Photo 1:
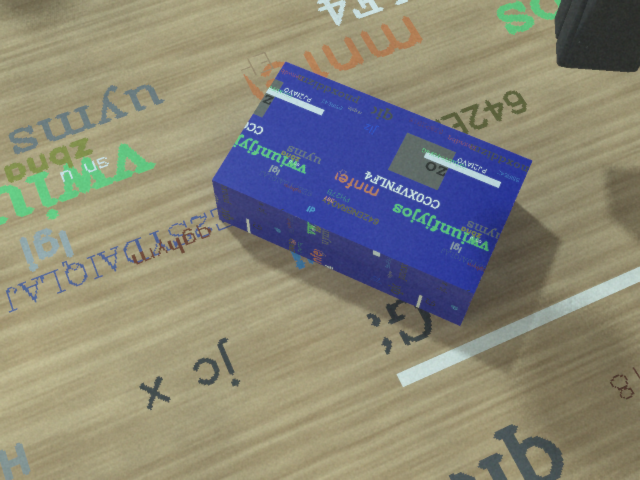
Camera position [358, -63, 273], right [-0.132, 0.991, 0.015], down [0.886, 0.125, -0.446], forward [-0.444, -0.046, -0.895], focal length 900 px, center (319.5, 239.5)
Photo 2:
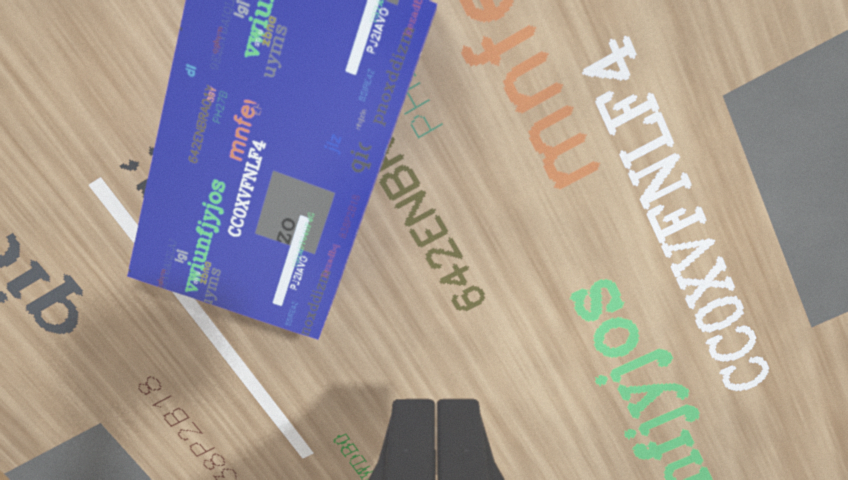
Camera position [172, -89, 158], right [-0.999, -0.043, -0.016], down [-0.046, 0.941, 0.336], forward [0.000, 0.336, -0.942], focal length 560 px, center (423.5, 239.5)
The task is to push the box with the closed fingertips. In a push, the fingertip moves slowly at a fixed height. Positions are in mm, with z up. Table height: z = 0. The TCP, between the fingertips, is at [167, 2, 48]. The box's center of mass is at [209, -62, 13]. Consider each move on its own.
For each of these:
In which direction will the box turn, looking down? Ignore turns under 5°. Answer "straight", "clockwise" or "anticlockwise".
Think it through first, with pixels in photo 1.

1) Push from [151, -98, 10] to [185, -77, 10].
Center of mass: [370, 190]
Path: [290, 45] to [335, 130]
The line of the push goes through the center of mass.
The fingertip meets that side 50° from head-on, so it slides along it, and the force ends up right of the center of mass.
That turns it counterclockwise.
Answer: anticlockwise

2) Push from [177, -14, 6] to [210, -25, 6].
Center of mass: [370, 190]
Path: [515, 137] to [479, 215]
Looking along the push, its line passes 36 mm left of the center of mass.
Pushing on the left turns it clockwise.
Answer: clockwise

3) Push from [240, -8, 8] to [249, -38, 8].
Center of mass: [370, 190]
Path: [529, 303] to [431, 317]
Looking along the push, its line passes 45 mm left of the center of mass.
Pushing on the left turns it clockwise.
Answer: clockwise
